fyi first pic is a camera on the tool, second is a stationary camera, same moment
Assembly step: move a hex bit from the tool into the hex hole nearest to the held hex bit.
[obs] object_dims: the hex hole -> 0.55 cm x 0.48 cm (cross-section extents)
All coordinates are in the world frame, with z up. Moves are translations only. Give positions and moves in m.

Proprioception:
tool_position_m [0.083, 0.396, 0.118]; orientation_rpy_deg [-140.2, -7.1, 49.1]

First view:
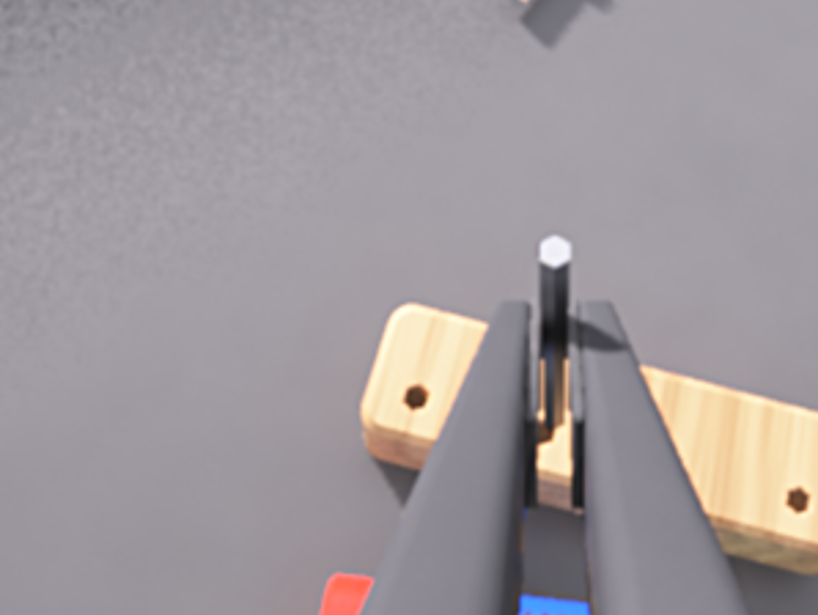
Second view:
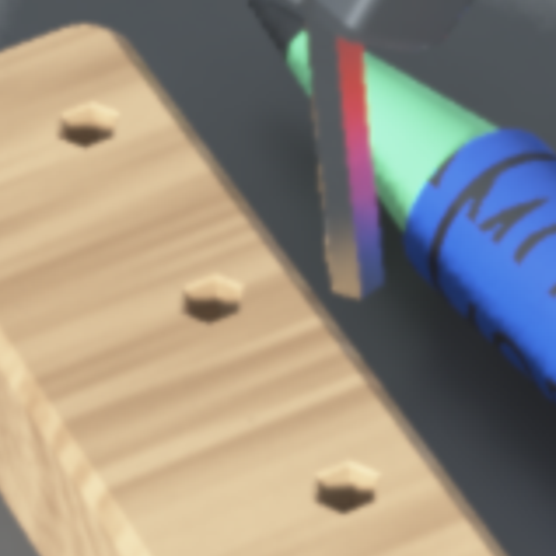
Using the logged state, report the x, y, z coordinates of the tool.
[0.083, 0.396, 0.118]
